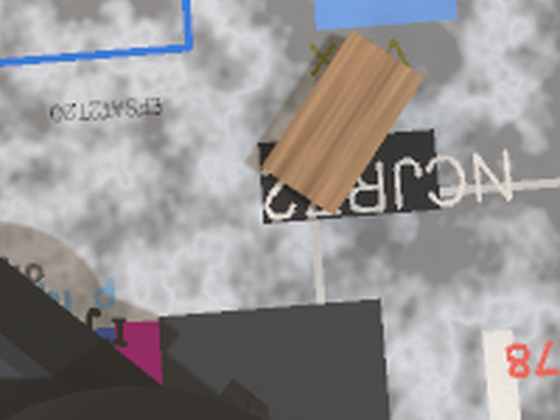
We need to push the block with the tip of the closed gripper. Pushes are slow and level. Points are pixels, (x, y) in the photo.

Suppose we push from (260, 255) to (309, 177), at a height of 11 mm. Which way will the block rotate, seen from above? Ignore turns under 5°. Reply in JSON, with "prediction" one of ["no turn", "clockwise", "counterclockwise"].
{"prediction": "no turn"}
